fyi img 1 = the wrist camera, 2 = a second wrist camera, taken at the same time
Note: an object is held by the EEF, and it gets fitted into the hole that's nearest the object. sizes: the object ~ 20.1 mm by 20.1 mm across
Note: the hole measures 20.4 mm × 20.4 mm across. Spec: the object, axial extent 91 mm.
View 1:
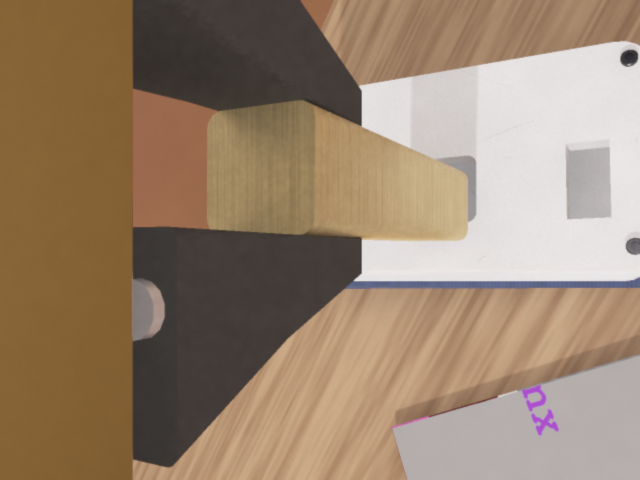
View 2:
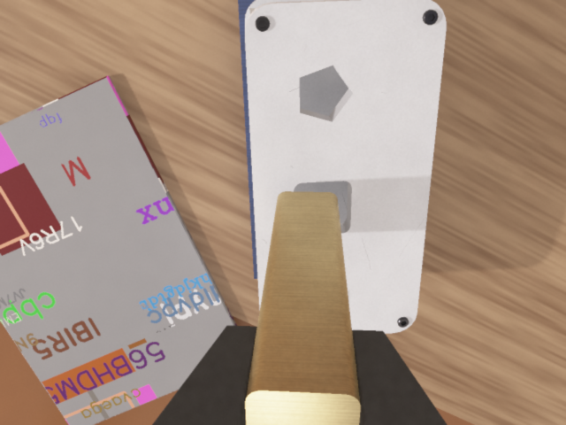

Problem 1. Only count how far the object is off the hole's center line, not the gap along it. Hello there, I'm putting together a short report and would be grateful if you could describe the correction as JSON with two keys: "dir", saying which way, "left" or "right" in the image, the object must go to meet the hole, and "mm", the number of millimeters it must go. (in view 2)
{"dir": "right", "mm": 6.3}

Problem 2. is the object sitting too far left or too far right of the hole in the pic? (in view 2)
too far left

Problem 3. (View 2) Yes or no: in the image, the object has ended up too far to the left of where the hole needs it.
Yes

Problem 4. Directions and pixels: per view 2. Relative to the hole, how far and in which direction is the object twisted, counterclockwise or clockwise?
It's twisted 2° clockwise.

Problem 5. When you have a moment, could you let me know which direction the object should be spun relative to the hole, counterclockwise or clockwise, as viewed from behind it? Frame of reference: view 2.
Counterclockwise

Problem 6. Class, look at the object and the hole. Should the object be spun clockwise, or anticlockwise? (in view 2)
anticlockwise

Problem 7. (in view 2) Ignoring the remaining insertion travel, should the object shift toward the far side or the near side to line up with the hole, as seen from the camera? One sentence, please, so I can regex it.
It should shift toward the far side.

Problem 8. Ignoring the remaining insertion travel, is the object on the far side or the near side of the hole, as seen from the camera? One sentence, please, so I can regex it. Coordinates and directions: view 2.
It is on the near side.

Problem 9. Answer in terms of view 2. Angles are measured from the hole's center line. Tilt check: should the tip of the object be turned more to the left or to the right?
left

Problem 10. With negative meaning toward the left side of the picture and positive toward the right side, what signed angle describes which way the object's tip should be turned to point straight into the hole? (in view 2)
-6°
